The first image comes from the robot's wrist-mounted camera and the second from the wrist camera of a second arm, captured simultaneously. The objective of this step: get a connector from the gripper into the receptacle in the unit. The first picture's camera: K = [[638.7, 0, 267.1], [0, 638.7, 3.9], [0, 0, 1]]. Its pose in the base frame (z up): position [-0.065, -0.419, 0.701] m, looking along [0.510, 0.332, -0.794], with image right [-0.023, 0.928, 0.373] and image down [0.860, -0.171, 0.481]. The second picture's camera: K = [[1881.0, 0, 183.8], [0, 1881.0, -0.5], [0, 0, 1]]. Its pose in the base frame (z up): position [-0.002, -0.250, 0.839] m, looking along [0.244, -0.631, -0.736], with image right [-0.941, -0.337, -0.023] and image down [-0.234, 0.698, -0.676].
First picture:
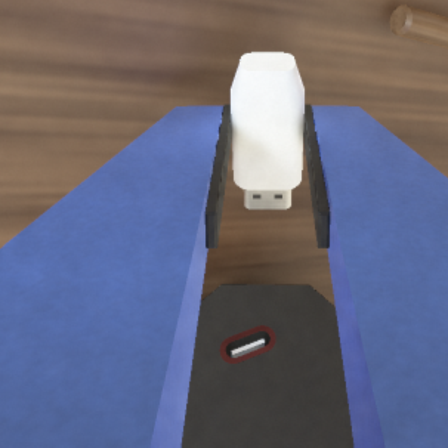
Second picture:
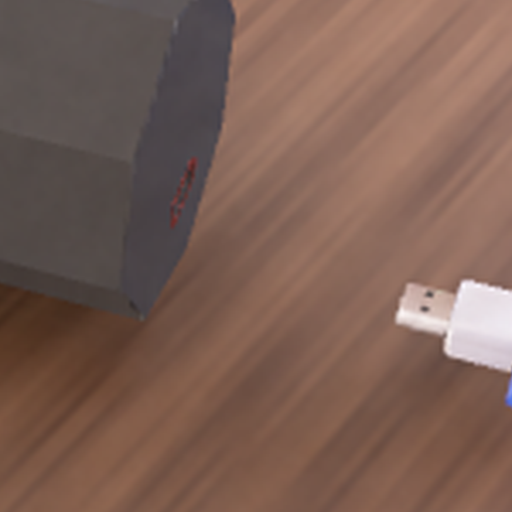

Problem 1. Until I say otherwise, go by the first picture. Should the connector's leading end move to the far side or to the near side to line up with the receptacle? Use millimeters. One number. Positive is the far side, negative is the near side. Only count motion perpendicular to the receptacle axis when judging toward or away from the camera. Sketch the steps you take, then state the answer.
The first picture: tip at (267, 204), receptacle at (248, 344)
The second picture: tip at (401, 303), receptacle at (182, 191)
Let g be the gap along the axis, d the offset away from the first picture's camera, and s the offset to the right in the first picture
s ≈ 4.0 mm
In the first picture it looks 21.5 mm out along the axis: 0.51 g + 0.86 d - 0.02 s = 21.5
In the second picture it looks 31.4 mm out along the axis: 0.98 g + 0.12 d - 0.17 s = 31.4
Solving: g = 32.0 mm, d = 6.1 mm
=> -6.1
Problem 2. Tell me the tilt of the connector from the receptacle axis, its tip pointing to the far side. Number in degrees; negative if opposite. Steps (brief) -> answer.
If it were straight, the connector would be seen about 41° from end-on
It's seen about 41° from end-on
Its rear end leans 41 - 41 = 0°
=> 0
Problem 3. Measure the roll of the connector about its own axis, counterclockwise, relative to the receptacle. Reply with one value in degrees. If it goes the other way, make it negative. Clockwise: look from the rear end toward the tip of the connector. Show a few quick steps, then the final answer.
Across its tip, its midline runs from (244, 204) to (290, 204)
Matched to the receptacle, that would run from (245, 211) to (289, 197)
So it's rolled about 22° clockwise
=> -22
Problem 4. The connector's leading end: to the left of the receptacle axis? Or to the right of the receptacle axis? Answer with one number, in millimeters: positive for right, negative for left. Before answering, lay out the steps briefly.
Tip at (267, 204), receptacle at (248, 344)
Gap along the axis ≈ 32.1 mm
Pushed straight in, it lands at (267, 314)
Its miss has a component of 20.0 px right
Scale that way ≈ 5.07 px/mm
Offset = 20.0 / 5.07 = 3.9 mm
=> 3.9
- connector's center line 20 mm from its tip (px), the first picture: (267, 117)
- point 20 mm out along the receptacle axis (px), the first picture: (246, 278)
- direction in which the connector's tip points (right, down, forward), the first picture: [0.00, 0.85, 0.52]
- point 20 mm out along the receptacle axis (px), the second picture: (325, 227)
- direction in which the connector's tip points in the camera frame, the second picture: [-0.95, -0.21, 0.23]
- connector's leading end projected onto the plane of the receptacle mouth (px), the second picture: (170, 243)
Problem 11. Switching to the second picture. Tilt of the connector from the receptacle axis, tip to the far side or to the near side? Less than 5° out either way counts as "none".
none
